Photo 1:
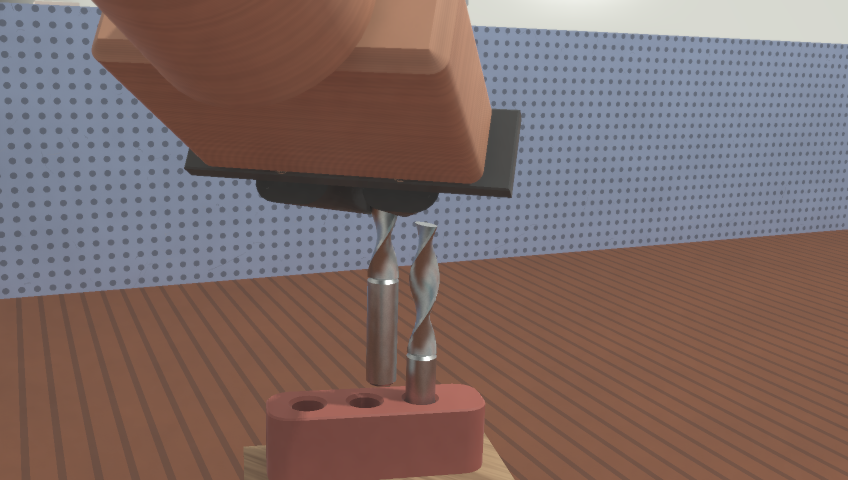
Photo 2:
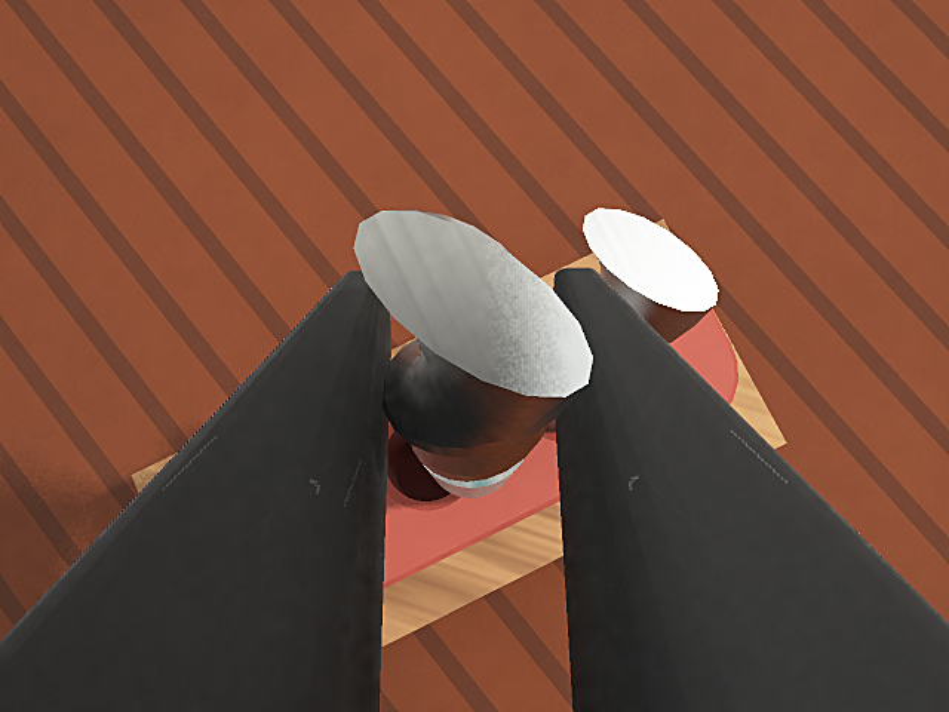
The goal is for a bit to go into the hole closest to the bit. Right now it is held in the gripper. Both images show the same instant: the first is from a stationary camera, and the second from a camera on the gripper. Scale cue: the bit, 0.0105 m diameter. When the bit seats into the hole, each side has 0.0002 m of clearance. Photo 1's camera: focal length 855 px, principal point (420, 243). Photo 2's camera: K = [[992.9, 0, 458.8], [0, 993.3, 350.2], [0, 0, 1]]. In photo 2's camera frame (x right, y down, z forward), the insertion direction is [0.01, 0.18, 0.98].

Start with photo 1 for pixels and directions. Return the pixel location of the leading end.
(381, 381)
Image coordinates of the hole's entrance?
(364, 400)
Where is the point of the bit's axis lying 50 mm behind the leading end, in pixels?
(383, 239)
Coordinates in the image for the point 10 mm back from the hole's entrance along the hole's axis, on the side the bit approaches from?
(365, 373)
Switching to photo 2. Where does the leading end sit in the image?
(471, 454)
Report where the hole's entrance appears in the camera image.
(426, 457)
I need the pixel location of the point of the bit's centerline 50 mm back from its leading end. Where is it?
(471, 404)
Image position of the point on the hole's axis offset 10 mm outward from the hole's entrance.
(422, 451)
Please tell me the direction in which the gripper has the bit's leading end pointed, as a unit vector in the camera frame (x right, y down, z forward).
[0.01, 0.17, 0.99]
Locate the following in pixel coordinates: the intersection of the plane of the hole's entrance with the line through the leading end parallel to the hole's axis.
(471, 458)
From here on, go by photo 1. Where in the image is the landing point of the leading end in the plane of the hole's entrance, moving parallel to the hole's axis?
(380, 402)
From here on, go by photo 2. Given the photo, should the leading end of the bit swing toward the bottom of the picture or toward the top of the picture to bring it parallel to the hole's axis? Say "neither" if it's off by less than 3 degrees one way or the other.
neither
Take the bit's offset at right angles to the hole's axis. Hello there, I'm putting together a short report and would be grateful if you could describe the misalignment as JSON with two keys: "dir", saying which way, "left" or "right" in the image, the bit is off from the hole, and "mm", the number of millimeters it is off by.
{"dir": "right", "mm": 5.7}
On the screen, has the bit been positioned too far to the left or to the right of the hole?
It has been positioned too far to the right.
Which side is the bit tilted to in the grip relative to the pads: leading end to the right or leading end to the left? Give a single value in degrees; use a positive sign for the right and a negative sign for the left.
0
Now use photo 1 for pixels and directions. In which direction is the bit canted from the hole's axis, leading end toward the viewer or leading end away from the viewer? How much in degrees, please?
0 degrees
